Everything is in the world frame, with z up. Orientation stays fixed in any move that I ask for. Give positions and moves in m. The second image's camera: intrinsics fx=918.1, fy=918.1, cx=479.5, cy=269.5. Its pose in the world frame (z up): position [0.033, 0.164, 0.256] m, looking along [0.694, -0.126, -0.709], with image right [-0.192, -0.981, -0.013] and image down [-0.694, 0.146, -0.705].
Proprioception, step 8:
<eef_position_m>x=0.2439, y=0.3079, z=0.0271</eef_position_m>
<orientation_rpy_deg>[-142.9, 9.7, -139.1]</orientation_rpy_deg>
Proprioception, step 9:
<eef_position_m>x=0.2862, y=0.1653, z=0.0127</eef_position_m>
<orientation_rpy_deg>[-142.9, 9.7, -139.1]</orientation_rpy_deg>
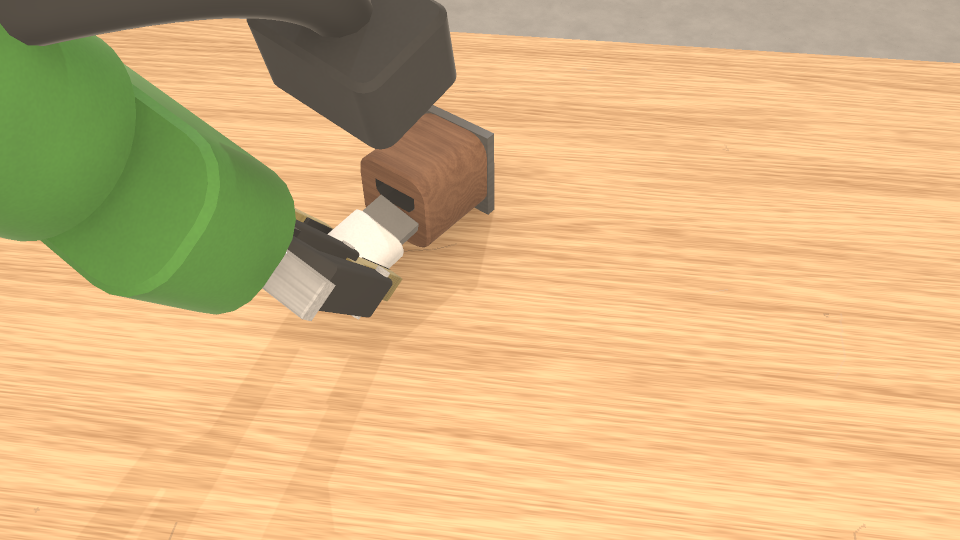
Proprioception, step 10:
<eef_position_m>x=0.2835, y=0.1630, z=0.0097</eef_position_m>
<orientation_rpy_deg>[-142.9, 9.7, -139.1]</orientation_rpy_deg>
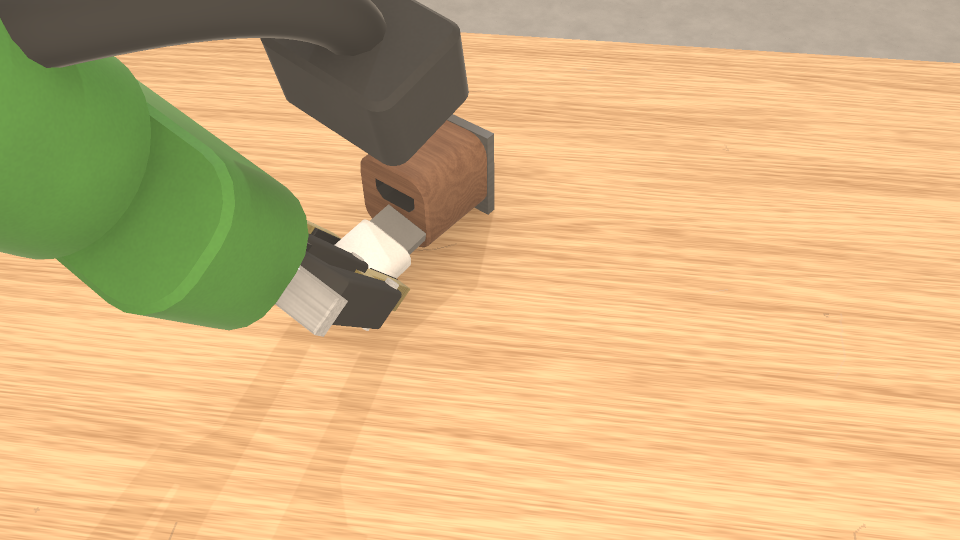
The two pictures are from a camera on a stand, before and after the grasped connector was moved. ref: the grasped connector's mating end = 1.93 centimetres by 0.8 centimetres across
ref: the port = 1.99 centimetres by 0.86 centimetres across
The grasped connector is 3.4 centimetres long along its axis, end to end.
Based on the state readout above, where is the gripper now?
x=0.2835, y=0.1630, z=0.0097
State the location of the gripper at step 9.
x=0.2862, y=0.1653, z=0.0127
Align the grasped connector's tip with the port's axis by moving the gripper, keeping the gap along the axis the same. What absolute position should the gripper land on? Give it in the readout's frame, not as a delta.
x=0.2886, y=0.1673, z=0.0190
